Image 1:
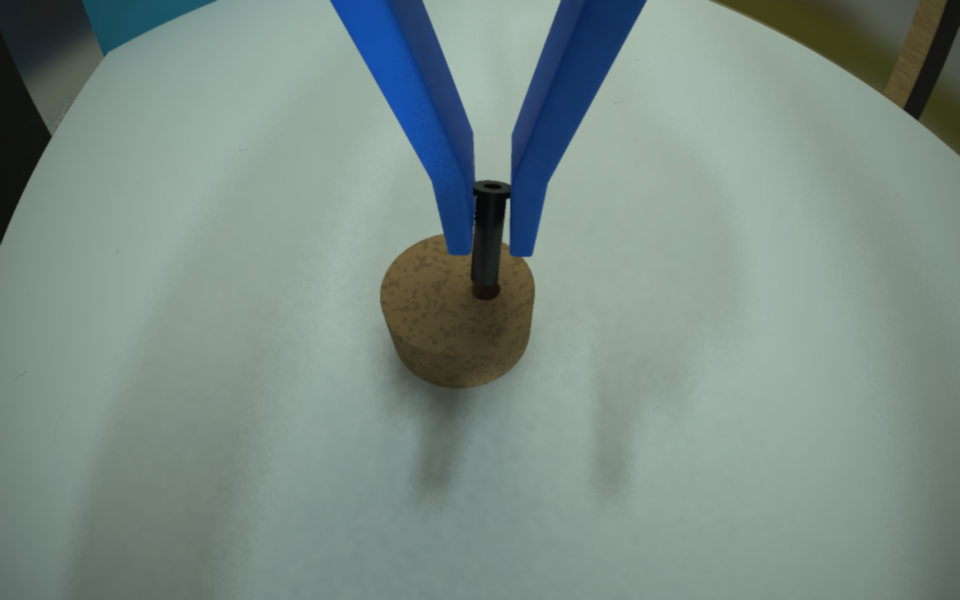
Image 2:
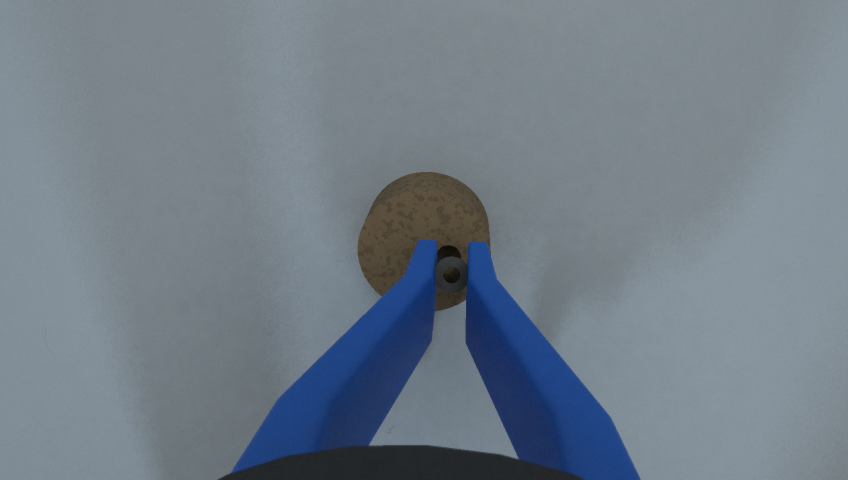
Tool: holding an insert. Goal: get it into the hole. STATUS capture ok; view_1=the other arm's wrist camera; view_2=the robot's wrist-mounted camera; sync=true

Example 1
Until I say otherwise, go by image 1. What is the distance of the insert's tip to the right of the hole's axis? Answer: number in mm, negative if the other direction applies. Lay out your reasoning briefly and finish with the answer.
Tip at [484, 278], hole at [485, 288]
Gap along the axis ≈ 5.7 mm
Pushed straight in, it lands at [484, 290]
Its miss has a component of 1.3 px to the left
Scale that way ≈ 3.31 px/mm
Offset = 1.3 / 3.31 = 0.4 mm
So: -0.4
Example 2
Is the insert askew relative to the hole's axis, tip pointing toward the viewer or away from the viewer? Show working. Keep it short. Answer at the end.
If it were straight, the insert would be seen about 40° from end-on
It's seen about 60° from end-on
Its tail end leans 60 - 40 = 20° away from the viewer, so its tip points toward the viewer
So: Toward
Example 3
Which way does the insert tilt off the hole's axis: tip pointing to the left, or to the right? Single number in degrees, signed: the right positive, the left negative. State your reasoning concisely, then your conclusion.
Tip at [484, 278]
20 mm back along its center line: [490, 214]
If it were straight, that would be at [482, 229]
The difference has a component of 7.6 px to the right
At about 3.79 px/mm, that's 7.6 / 3.79 = 2.0 mm
Its tail end leans asin(2.0 / 20) = 6° that way, so its tip points to the left
So: -6
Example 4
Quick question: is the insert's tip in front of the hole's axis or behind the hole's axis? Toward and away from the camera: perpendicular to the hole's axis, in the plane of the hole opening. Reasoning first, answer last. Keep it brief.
Image 1: tip at [484, 278], hole at [485, 288]
Image 2: tip at [446, 265], hole at [448, 256]
Let g be the gap along the axis, d the offset away from image 1's camera, and s the offset to the right in image 1
s ≈ -0.4 mm
In image 1 it looks 3.0 mm out along the axis: 0.62 g + 0.78 d = 3.0
In image 2 it looks 3.2 mm out along the axis: 0.43 g - 0.9 d - 0.1 s = 3.2
Solving: g = 5.8 mm, d = -0.7 mm
So: In front
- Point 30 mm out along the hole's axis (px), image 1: [484, 214]
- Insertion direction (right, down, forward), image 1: [0.02, 0.60, 0.80]
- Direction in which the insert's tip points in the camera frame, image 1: [-0.07, 0.84, 0.53]
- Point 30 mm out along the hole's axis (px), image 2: [445, 298]
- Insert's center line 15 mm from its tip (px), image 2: [449, 270]
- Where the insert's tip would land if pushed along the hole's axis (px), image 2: [447, 258]
